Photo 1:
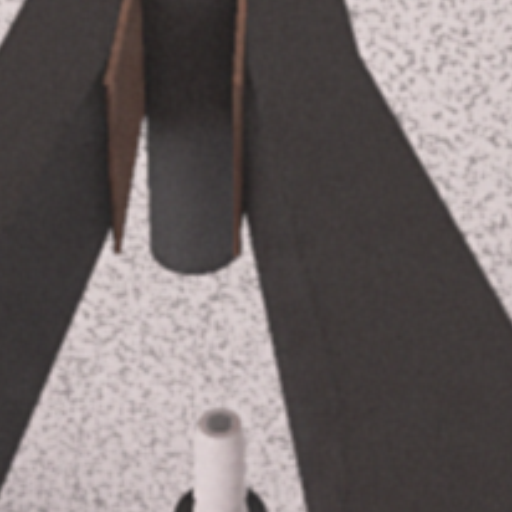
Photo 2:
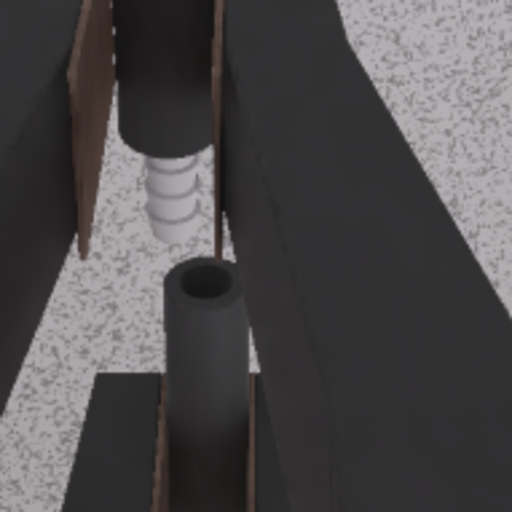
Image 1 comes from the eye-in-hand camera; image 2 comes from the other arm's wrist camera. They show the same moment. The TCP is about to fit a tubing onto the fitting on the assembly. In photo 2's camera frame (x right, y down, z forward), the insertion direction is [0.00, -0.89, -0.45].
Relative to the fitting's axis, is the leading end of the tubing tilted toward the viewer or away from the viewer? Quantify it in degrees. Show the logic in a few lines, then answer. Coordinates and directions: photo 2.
Leading end at (205, 281)
30 mm back along its center line: (208, 458)
If it were straight, that would be at (209, 451)
The difference has a component of 7.6 px toward the viewer
At about 5.72 px/mm, that's 7.6 / 5.72 = 1.3 mm
Its tail end leans asin(1.3 / 30) = 2° that way, so its leading end points away from the viewer
So: away, 2°
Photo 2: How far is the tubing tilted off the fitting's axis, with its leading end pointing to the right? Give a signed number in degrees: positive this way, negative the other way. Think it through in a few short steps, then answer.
Leading end at (205, 281)
30 mm back along its center line: (208, 458)
If it were straight, that would be at (209, 451)
The difference has a component of 1.0 px to the left
At about 7.29 px/mm, that's 1.0 / 7.29 = 0.1 mm
Its tail end leans asin(0.1 / 30) = 0° that way
So: 0
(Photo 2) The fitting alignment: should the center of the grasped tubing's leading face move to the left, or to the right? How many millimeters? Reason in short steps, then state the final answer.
Leading end at (205, 281), fitting at (173, 229)
Gap along the axis ≈ 17.0 mm
Pushed straight on, it lands at (204, 173)
Its miss has a component of 31.7 px to the right
Scale that way ≈ 8.35 px/mm
Offset = 31.7 / 8.35 = 3.8 mm
So: left, 3.8 mm
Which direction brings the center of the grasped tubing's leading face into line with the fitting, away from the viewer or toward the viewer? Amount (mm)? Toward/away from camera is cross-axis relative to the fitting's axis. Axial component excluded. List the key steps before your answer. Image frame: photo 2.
Photo 2: leading end at (205, 281), fitting at (173, 229)
Photo 1: leading end at (195, 247), fitting at (219, 422)
Let g be the gap along the axis, d the offset away from photo 2's camera, and s the offset to the right in photo 2
s ≈ 3.8 mm
In photo 2 it looks 6.7 mm out along the axis: 0.78 g - 0.63 d + 0.01 s = 6.7
In photo 1 it looks 19.8 mm out along the axis: 0.74 g + 0.67 d + 0.07 s = 19.8
Solving: g = 17.0 mm, d = 10.4 mm
So: toward, 10.4 mm
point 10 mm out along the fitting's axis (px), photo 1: (219, 354)
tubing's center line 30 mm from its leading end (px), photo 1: (191, 29)
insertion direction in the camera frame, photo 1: [0.00, 0.93, 0.37]
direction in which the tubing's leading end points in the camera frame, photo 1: [0.00, 0.91, 0.41]
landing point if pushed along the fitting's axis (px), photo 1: (197, 361)
